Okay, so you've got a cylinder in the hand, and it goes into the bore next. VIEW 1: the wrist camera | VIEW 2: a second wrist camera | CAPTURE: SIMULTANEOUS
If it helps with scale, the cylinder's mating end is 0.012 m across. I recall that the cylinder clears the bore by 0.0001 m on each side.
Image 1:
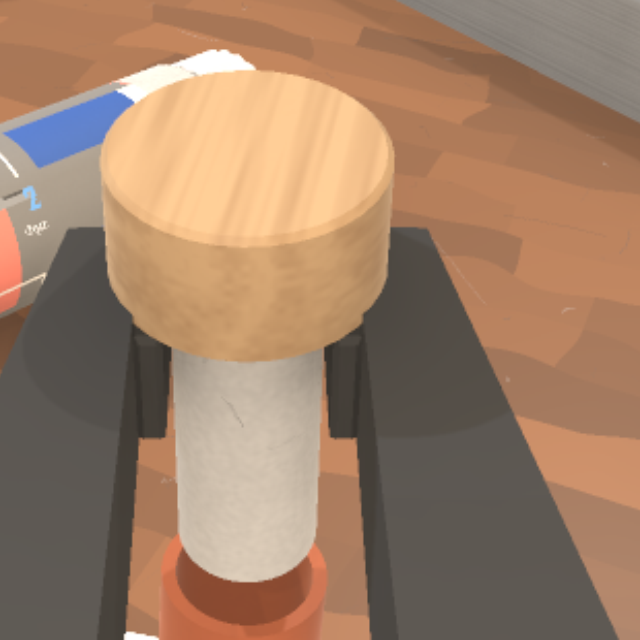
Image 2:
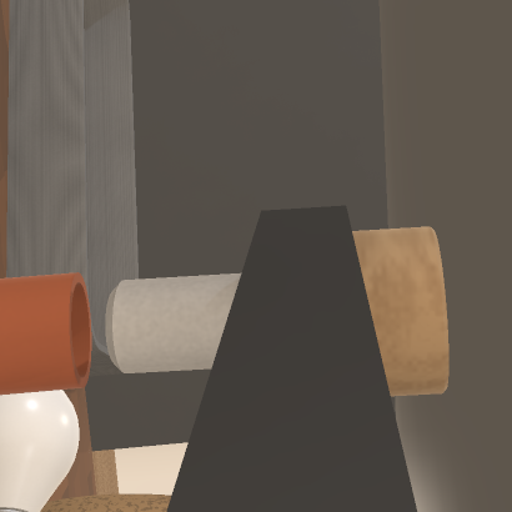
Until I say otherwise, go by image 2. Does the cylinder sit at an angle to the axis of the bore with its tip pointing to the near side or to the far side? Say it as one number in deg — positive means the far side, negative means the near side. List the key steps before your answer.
If it were straight, the cylinder would be seen about 81° from end-on
It's seen about 75° from end-on
Its rear end leans 81 - 75 = 6° to the near side, so its tip points to the far side
Final answer: 6
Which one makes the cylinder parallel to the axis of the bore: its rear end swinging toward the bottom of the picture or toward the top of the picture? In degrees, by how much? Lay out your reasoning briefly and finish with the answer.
Tip at (115, 326)
30 mm back along its center line: (346, 313)
If it were straight, that would be at (344, 308)
The difference has a component of 5.8 px toward the bottom of the picture
At about 7.77 px/mm, that's 5.8 / 7.77 = 0.7 mm
Its rear end leans asin(0.7 / 30) = 1° that way, so its tip points toward the top of the picture
Final answer: Up, 1°
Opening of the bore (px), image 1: (244, 571)
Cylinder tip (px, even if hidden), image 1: (247, 534)
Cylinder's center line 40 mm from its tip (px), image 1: (247, 167)
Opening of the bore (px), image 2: (81, 329)
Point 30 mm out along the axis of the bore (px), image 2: (311, 310)
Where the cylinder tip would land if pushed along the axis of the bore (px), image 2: (81, 329)
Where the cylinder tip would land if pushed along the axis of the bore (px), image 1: (244, 571)
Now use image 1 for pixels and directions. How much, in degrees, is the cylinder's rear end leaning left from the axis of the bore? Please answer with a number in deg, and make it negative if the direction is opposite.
3
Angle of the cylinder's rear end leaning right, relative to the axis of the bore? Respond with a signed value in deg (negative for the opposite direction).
-3
